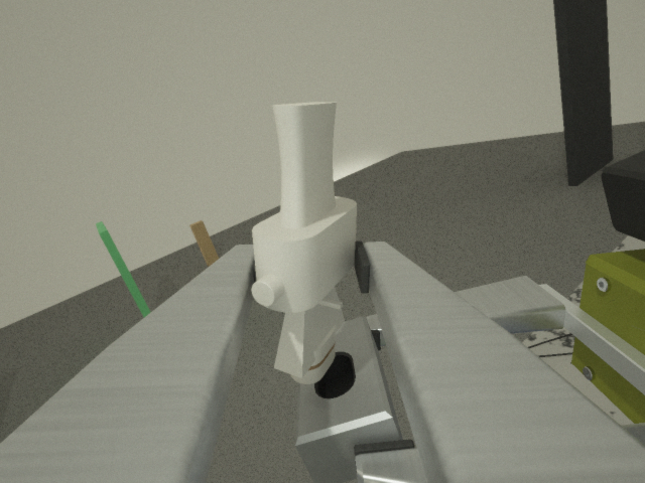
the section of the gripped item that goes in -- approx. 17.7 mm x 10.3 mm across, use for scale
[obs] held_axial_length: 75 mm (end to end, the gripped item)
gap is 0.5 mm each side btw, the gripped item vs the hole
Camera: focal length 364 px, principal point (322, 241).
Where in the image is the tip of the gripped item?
(313, 364)
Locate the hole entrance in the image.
(334, 373)
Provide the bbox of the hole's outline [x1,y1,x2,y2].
[316, 353, 353, 396]
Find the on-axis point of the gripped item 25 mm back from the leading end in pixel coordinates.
(311, 293)
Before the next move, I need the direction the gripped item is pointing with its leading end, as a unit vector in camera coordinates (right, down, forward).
[0.01, 0.92, 0.39]
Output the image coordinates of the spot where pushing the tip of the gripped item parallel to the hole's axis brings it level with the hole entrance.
(318, 377)
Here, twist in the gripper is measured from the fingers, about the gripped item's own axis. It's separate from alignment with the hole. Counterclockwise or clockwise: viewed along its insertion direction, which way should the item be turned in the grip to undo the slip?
It should be turned counterclockwise in the grip.
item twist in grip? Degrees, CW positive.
+28°
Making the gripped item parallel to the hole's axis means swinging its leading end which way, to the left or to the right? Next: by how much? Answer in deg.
18° right
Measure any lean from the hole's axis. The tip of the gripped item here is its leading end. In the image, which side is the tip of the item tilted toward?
Left
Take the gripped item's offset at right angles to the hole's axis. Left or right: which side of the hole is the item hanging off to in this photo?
left
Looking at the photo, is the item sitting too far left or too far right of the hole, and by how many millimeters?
Too far left, 4.9 mm
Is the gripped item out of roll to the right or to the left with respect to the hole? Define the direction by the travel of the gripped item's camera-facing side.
Left
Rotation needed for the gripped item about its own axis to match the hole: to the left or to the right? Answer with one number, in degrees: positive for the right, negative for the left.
28
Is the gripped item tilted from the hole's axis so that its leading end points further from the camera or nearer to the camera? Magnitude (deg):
8° further
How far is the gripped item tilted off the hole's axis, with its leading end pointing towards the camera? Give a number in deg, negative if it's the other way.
-8
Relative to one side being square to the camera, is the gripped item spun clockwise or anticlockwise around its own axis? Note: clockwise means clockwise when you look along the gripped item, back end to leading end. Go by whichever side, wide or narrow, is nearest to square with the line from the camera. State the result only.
Clockwise
